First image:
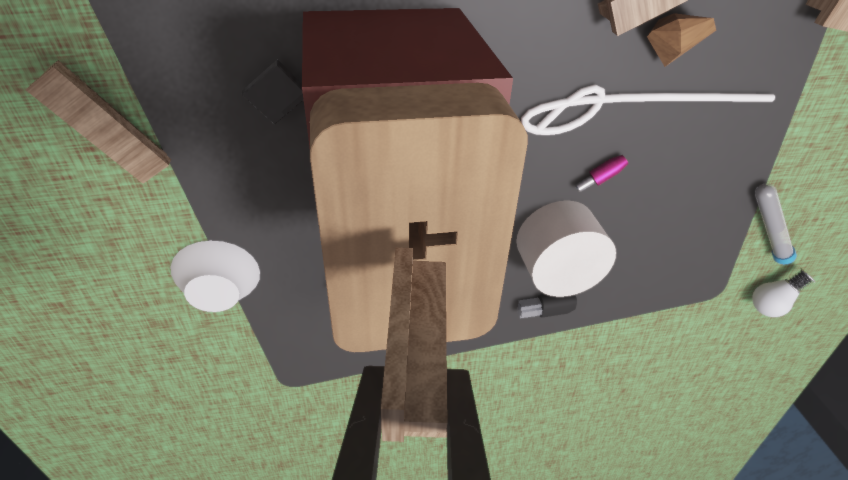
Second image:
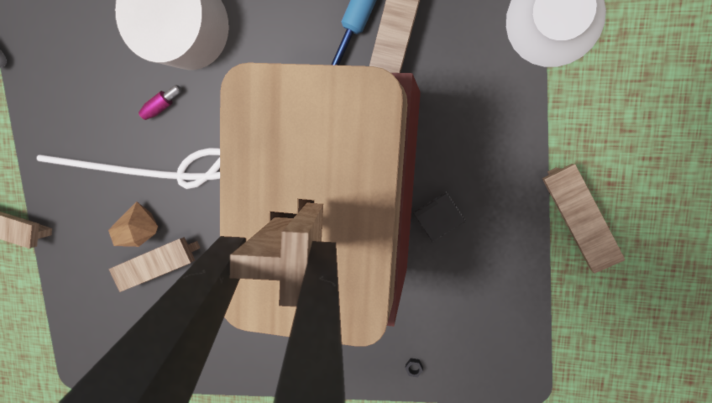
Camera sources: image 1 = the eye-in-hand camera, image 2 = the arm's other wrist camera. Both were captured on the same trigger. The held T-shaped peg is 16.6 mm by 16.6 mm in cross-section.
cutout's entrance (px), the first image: [432, 240]
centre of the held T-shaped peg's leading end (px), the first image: [420, 266]
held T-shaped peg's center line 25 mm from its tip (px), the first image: [418, 326]
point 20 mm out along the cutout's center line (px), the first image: [444, 279]
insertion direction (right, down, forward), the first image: [-0.17, -0.63, 0.76]
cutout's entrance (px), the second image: [291, 220]
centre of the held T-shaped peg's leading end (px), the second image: [298, 226]
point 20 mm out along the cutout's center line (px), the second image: [271, 232]
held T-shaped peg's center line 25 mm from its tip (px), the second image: [288, 240]
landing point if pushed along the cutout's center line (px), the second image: [308, 219]
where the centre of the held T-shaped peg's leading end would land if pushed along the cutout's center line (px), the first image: [414, 244]
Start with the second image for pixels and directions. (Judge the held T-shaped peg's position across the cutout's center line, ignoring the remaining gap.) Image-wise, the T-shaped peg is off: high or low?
High
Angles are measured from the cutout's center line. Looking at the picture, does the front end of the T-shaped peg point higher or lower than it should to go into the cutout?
lower
